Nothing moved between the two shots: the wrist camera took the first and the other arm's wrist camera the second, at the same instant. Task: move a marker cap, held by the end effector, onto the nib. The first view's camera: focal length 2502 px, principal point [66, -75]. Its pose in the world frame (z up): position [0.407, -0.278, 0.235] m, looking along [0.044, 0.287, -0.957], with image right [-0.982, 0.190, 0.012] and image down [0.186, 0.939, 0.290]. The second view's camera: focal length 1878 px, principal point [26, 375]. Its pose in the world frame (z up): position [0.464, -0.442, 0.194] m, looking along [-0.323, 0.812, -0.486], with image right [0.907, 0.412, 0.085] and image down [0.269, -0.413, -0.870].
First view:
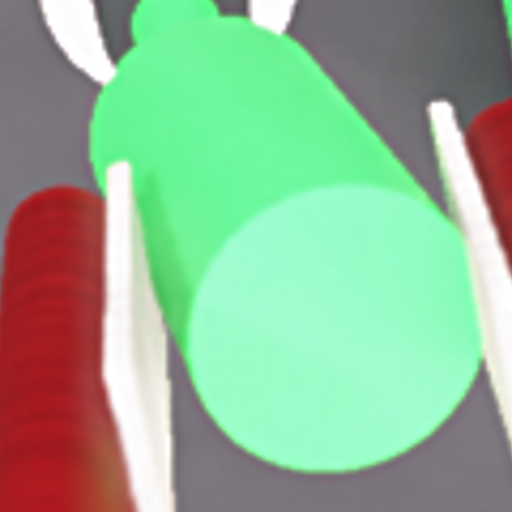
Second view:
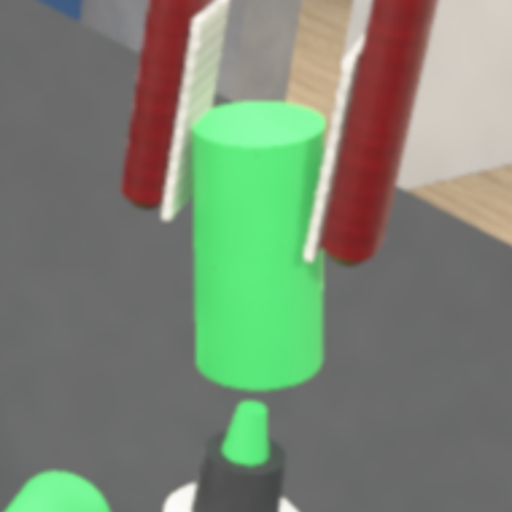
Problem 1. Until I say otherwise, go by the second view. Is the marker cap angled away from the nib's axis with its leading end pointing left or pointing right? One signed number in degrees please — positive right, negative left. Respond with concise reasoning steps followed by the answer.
Leading end at [258, 362]
30 mm back along its center line: [258, 163]
If it were straight, that would be at [291, 166]
The difference has a component of 33.0 px left
At about 7.5 px/mm, that's 33.0 / 7.5 = 4.4 mm
Its back end leans asin(4.4 / 30) = 8° that way, so its leading end points right
Answer: +8

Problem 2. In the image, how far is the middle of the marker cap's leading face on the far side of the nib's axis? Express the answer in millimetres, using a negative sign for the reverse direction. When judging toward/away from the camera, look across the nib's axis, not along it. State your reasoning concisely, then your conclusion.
The second view: leading end at [258, 362], nib at [252, 408]
The first view: leading end at [212, 133], nib at [181, 58]
Let g be the gap along the axis, d the offset away from the second view's camera, and s the offset to the right in the second view
s ≈ -0.2 mm
In the second view it looks 6.6 mm out along the axis: 0.87 g + 0.49 d = 6.6
In the first view it looks 5.6 mm out along the axis: 0.34 g + 0.91 d + 0.25 s = 5.6
Solving: g = 5.2 mm, d = 4.3 mm
Answer: +4.3

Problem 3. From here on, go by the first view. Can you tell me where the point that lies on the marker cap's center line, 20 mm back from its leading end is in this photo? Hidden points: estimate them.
[276, 233]

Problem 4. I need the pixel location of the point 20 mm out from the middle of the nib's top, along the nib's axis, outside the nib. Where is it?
[198, 163]

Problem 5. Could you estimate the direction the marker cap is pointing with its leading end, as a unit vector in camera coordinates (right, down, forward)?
[-0.15, -0.24, 0.96]

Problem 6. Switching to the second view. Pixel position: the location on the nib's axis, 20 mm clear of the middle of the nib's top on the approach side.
[273, 281]

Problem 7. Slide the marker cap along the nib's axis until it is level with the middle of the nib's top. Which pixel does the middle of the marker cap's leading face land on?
[253, 393]

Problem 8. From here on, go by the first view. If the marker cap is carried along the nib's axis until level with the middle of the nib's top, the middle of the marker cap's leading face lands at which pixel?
[207, 107]
